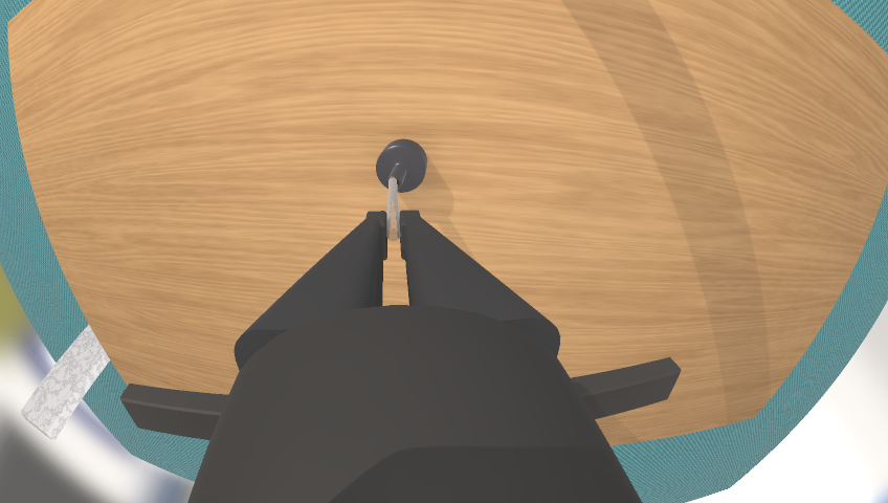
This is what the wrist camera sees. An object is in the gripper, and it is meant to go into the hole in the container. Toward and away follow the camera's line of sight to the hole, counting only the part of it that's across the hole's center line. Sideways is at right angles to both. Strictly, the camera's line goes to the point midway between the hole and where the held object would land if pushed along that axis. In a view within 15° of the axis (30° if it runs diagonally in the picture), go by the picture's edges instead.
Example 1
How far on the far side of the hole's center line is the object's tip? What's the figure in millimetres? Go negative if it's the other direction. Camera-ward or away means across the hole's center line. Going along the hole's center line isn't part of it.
-6.5
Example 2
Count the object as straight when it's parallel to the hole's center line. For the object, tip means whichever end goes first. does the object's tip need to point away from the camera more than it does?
no
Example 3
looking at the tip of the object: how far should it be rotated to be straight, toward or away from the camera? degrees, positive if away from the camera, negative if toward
-11°
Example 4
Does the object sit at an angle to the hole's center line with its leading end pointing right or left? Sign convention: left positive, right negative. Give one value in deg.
+5
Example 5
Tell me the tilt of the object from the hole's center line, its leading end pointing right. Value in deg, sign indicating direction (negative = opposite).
-5
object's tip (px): (392, 181)
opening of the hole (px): (394, 183)
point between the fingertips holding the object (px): (393, 226)
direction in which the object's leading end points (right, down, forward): [-0.14, -0.39, 0.91]
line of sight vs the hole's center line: 22 degrees
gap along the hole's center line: 12.8 mm
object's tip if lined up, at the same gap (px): (391, 190)
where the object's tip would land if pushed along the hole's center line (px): (395, 175)
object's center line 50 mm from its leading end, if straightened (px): (379, 210)
